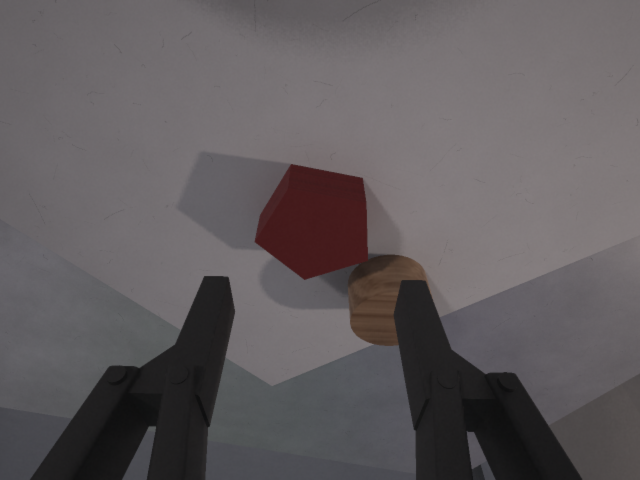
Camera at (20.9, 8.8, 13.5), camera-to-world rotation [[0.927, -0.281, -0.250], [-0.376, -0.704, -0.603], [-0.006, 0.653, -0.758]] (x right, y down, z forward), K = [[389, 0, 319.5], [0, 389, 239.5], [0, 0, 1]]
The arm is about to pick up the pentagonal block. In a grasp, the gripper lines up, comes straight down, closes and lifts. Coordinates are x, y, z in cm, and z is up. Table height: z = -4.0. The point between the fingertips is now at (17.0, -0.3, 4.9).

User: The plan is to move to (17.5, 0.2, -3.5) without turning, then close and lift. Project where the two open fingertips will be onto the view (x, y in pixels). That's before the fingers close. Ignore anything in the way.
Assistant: (267, 153) and (380, 156)

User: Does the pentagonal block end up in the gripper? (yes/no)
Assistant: no

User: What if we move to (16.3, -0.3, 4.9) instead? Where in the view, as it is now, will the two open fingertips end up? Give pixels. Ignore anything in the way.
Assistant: (215, 300) and (378, 303)

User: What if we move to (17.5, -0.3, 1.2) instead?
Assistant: (260, 222) and (397, 225)
